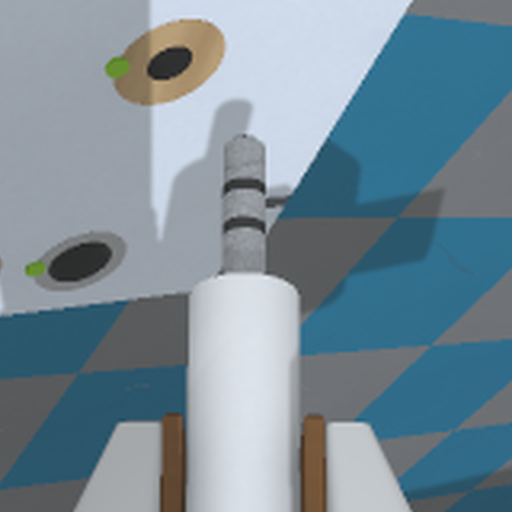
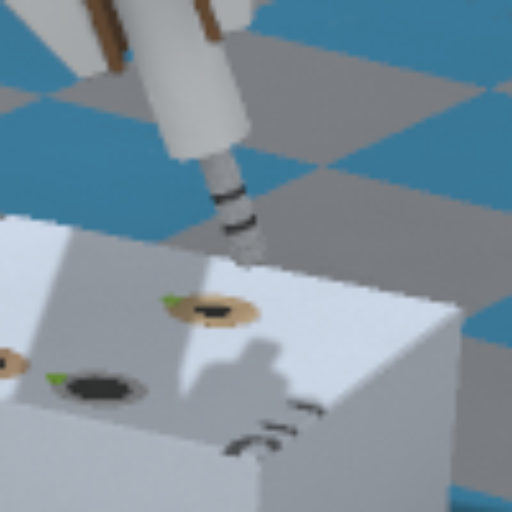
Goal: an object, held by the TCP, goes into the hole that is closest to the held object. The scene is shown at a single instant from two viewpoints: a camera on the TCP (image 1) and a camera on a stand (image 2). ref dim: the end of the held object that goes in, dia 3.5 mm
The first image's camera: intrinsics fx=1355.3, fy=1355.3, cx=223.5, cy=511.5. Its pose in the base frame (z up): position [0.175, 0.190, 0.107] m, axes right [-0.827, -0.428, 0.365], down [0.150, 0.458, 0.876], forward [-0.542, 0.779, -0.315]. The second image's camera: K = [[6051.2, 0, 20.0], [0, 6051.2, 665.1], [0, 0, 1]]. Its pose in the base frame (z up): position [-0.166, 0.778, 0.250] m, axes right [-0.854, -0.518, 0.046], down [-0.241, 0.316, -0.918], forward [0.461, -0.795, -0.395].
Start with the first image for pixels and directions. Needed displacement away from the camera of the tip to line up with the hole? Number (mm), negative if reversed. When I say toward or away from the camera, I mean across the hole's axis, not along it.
-4.6
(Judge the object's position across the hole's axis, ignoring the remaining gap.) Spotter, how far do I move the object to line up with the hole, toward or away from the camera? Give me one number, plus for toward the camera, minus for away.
+4.6 mm
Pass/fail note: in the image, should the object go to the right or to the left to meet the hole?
To the left
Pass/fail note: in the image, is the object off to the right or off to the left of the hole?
Off to the right
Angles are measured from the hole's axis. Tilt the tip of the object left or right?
Left
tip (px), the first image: (244, 143)
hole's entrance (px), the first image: (169, 63)
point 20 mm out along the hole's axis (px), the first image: (262, 265)
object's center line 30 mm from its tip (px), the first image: (243, 489)
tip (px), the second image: (253, 262)
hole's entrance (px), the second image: (213, 311)
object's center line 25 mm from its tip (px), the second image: (174, 42)
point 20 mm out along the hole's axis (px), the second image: (224, 126)
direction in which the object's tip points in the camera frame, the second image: [0.33, 0.86, 0.39]
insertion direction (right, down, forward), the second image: [-0.05, 0.92, 0.39]
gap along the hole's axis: 6.9 mm
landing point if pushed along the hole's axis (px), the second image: (249, 325)
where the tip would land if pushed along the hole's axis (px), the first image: (214, 78)
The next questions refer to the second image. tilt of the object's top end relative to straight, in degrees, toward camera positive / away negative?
+3°
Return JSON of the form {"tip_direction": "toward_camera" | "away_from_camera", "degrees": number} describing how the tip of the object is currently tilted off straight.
{"tip_direction": "away_from_camera", "degrees": 3}
